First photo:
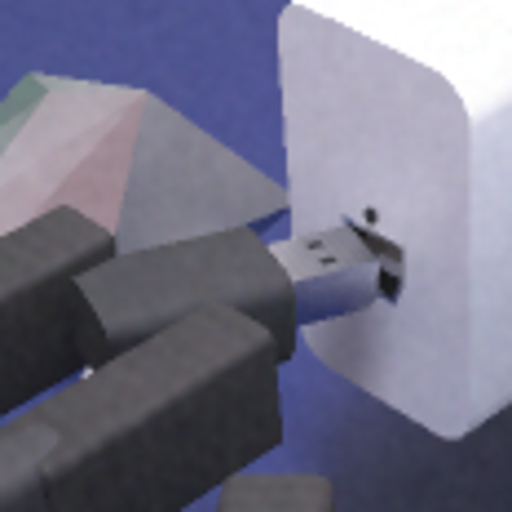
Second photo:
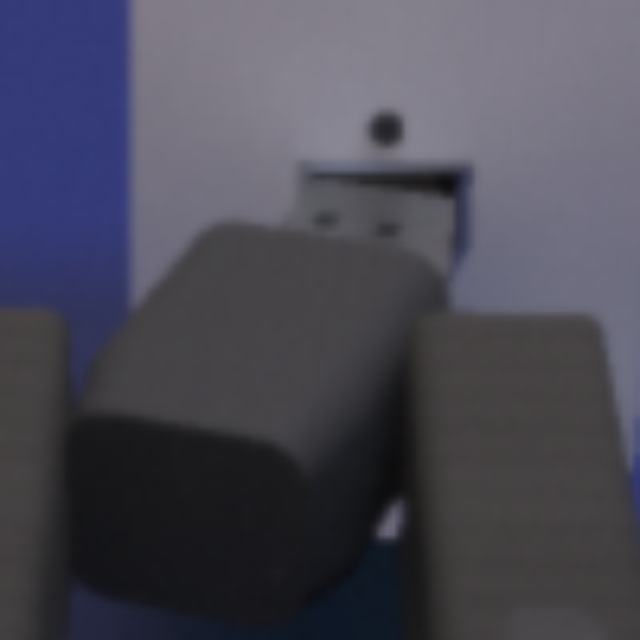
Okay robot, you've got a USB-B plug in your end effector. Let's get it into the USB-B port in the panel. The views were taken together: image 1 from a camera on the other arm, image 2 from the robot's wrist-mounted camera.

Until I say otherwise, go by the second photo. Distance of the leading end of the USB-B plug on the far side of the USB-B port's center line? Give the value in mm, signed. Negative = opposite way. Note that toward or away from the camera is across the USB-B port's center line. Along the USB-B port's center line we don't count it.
0.0
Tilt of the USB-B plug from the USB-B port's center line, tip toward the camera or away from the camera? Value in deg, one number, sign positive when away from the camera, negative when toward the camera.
6
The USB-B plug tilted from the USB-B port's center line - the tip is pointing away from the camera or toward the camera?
Away
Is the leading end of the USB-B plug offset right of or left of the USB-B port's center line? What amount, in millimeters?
0.0 mm
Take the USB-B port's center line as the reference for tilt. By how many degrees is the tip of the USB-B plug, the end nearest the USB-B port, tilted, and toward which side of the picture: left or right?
18° to the right
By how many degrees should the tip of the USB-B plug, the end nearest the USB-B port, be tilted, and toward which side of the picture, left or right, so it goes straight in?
18° to the left
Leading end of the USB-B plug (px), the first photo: (364, 268)
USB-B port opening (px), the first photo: (373, 262)
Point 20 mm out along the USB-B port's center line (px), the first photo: (247, 340)
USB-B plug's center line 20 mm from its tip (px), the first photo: (205, 308)
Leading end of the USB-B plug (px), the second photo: (384, 245)
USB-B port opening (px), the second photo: (382, 232)
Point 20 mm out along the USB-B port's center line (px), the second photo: (395, 417)
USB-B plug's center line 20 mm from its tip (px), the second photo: (272, 398)
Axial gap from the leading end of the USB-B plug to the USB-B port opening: 1.6 mm
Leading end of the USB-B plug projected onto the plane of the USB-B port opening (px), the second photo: (383, 232)
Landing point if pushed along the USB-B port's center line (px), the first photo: (374, 262)
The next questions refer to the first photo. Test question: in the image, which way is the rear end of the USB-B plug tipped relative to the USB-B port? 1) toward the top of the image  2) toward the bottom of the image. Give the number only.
1
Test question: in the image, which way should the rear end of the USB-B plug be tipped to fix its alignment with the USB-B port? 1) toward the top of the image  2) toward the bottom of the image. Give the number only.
2
